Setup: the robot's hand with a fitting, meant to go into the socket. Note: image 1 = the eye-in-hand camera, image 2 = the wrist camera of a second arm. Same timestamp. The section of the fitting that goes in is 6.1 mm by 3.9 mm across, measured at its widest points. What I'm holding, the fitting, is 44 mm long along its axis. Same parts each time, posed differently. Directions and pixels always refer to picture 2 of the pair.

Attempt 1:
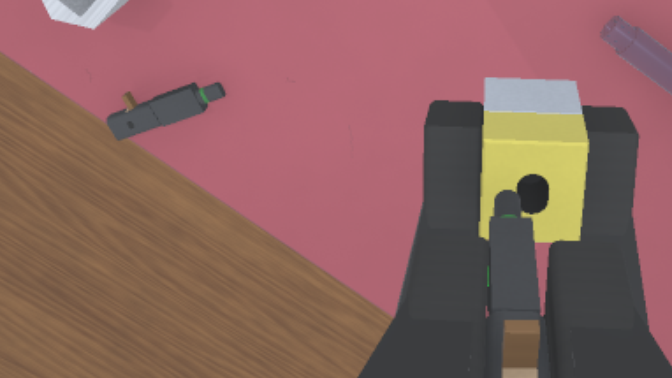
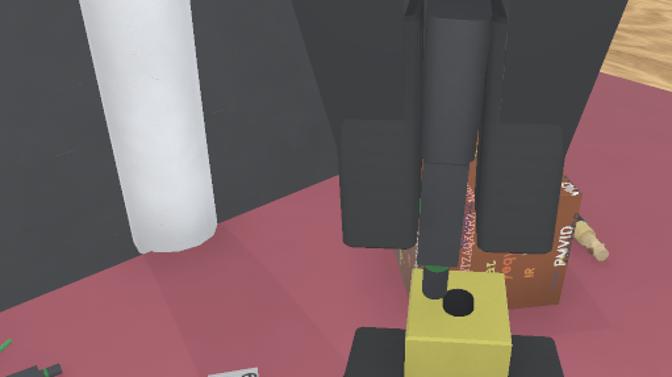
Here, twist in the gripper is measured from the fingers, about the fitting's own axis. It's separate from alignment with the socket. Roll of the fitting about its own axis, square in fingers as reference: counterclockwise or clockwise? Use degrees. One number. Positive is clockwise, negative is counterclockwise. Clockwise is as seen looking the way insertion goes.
0
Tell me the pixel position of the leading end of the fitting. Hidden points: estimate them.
(434, 286)

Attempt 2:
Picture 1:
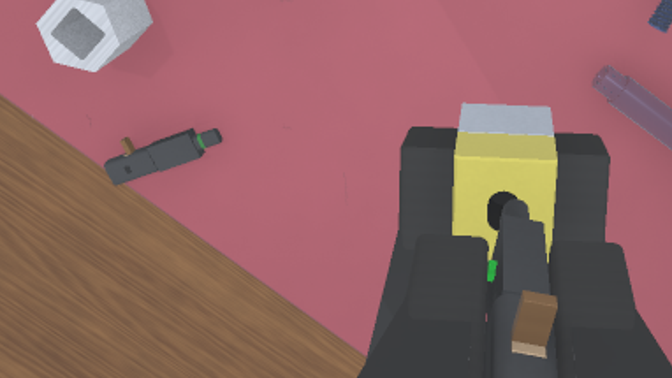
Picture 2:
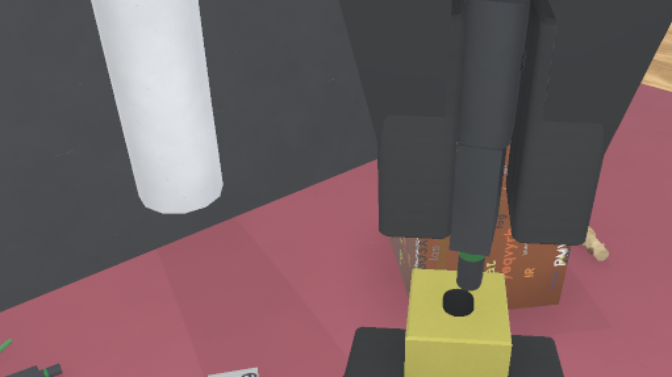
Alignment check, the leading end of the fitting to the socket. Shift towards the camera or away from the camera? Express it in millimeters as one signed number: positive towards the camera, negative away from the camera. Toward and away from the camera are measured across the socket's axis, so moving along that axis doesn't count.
+1.5
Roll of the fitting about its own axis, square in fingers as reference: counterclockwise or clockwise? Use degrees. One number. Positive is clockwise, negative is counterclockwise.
+10
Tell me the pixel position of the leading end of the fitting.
(469, 278)

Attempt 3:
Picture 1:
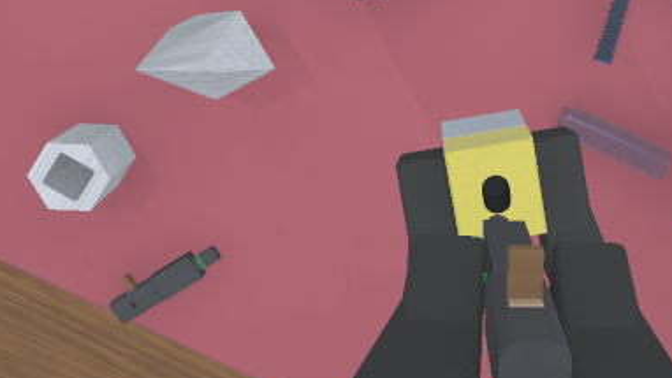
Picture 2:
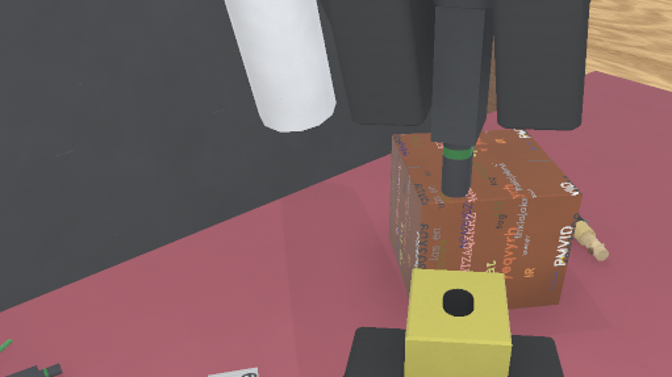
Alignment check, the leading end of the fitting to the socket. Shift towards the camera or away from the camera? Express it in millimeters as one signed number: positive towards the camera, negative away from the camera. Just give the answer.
+0.8
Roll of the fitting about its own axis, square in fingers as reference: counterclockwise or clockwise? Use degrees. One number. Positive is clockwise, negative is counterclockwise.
-1
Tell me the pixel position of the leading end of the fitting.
(456, 188)

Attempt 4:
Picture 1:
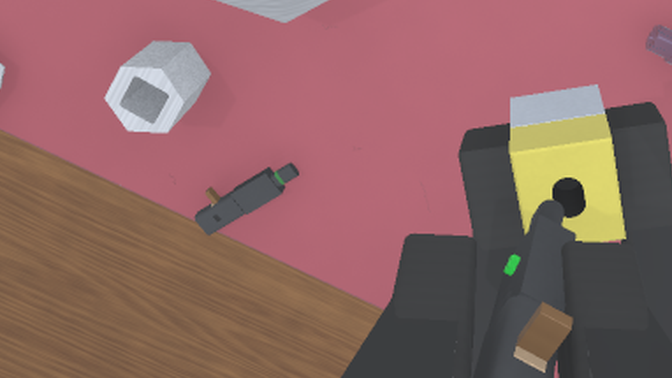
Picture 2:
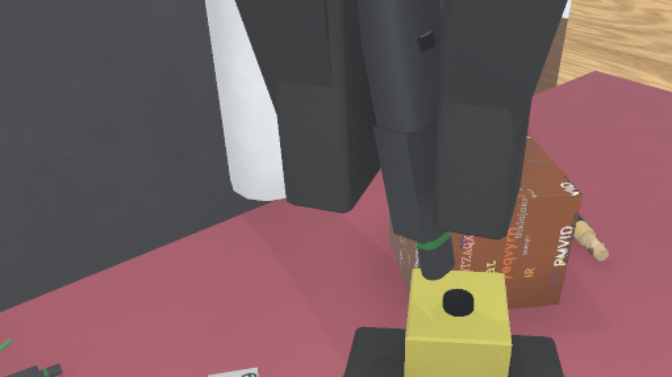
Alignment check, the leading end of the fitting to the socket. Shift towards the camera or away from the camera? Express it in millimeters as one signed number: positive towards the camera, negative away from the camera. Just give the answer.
+0.6
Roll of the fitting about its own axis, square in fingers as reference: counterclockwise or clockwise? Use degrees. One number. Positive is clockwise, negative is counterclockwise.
+25
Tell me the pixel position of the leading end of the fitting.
(438, 269)
